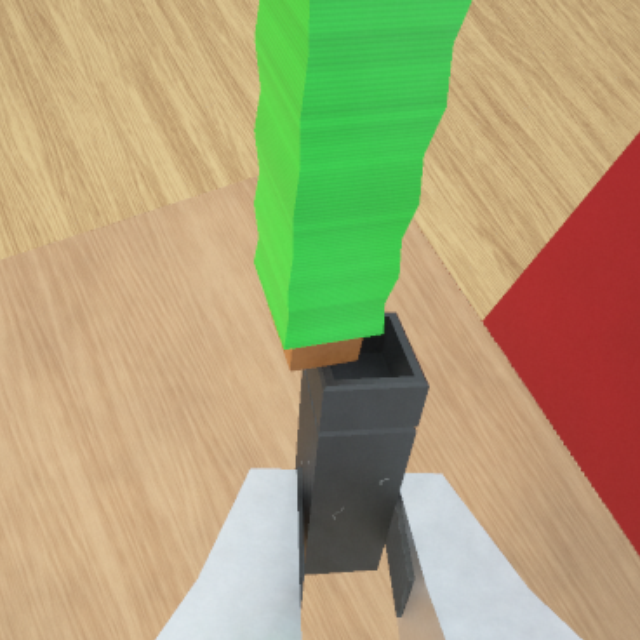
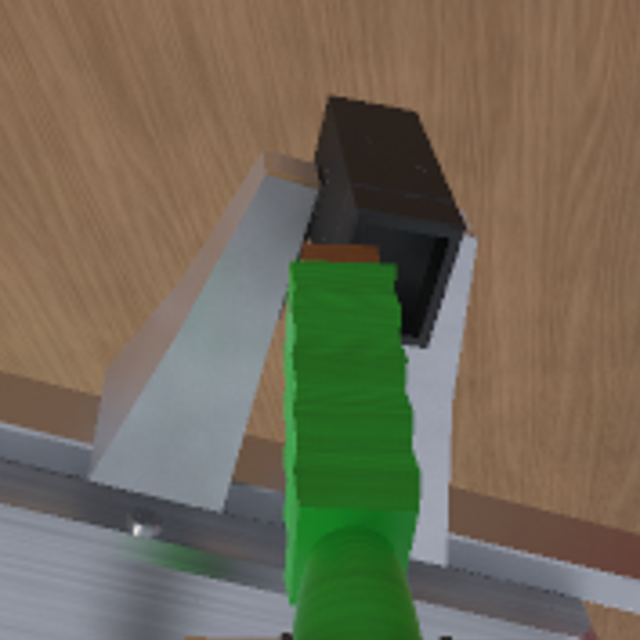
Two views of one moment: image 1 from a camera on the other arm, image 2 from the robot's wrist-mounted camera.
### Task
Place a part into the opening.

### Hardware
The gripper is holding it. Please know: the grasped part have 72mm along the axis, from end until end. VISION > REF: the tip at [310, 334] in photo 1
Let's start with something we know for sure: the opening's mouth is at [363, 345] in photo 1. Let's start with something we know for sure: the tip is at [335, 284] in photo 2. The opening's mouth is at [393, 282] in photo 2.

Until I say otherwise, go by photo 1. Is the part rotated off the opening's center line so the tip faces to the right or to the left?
Left

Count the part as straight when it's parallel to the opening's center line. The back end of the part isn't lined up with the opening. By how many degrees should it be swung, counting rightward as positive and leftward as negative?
-2°

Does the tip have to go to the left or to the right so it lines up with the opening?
Right

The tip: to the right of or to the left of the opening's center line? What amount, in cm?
0.64 cm left

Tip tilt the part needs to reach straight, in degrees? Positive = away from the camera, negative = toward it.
-10°

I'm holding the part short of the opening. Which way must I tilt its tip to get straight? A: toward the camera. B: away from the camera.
A

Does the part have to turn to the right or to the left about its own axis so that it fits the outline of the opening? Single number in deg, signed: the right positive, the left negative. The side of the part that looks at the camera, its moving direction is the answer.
-9

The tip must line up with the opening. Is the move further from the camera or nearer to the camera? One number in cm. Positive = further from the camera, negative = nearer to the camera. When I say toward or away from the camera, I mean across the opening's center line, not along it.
0.20
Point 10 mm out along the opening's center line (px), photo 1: [375, 271]
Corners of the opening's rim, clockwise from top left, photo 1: [318, 319], [389, 316], [414, 376], [333, 379]
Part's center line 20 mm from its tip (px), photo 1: [330, 174]
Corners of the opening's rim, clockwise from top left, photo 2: [366, 223], [450, 238], [419, 338], [339, 325]
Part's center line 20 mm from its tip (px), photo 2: [342, 407]
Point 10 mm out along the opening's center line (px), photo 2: [405, 324]
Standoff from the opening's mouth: 0.23 cm
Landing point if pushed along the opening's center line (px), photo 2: [333, 275]
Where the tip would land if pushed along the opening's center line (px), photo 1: [309, 349]

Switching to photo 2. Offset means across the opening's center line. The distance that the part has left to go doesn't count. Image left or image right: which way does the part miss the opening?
Image left
